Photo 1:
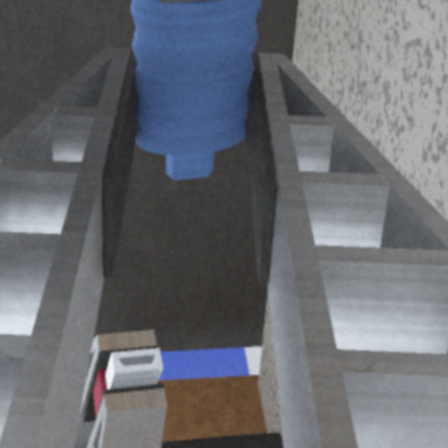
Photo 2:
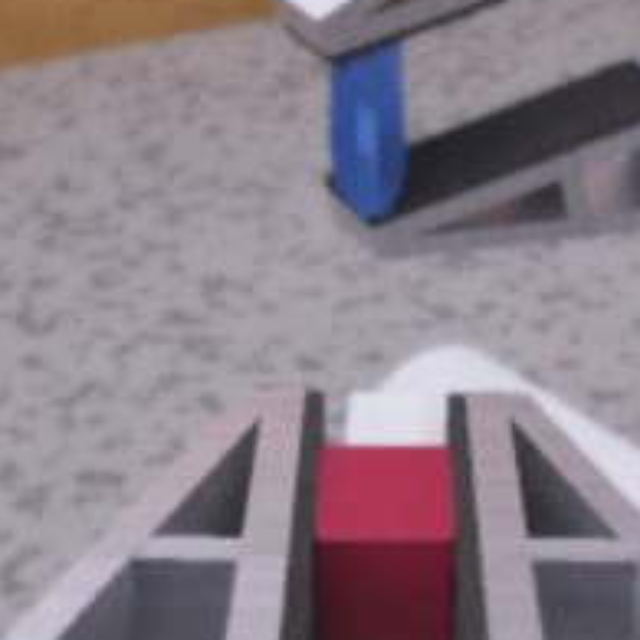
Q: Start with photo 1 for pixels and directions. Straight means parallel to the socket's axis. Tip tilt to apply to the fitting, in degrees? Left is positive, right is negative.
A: +8.8°
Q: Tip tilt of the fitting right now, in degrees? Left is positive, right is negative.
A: -8.8°
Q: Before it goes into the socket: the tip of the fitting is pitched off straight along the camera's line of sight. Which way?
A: Away from the lens
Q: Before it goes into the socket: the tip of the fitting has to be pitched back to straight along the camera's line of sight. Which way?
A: Toward the lens
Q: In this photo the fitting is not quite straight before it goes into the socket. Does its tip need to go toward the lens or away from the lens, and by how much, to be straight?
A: Toward the lens, 3.2°
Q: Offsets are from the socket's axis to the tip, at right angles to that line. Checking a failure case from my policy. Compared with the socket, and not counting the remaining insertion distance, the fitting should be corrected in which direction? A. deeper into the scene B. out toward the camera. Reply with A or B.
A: B
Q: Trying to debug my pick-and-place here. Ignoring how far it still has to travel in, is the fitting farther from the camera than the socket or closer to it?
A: Farther
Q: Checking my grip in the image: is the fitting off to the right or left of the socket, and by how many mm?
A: Left, 0.9 mm
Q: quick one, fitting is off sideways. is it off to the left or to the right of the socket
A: to the left
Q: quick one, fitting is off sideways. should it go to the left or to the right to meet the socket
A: to the right
